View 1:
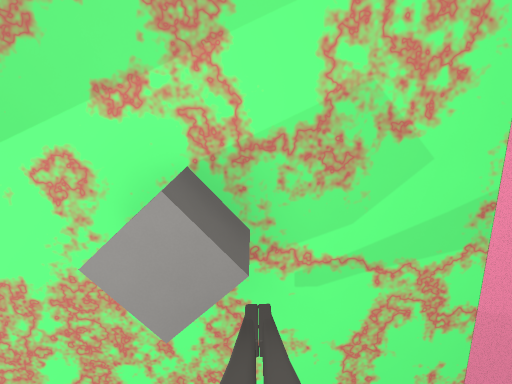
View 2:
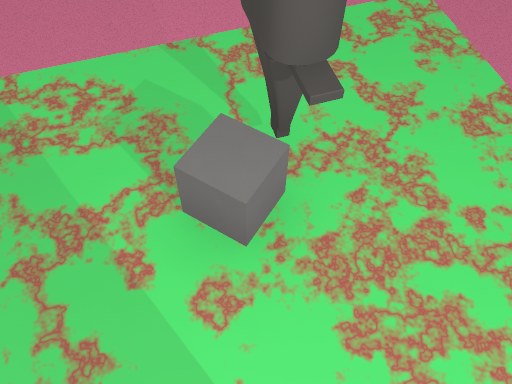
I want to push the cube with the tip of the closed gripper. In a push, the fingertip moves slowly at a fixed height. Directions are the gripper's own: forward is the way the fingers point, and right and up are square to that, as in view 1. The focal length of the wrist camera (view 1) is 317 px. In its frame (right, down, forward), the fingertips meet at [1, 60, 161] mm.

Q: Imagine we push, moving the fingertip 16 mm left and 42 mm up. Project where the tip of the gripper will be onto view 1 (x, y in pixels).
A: [221, 235]

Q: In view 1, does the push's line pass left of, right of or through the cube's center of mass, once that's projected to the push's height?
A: Right of it

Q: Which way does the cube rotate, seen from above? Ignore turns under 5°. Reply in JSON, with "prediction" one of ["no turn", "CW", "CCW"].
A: {"prediction": "CCW"}

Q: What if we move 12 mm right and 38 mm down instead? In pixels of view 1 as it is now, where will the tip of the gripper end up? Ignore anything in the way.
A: [281, 371]
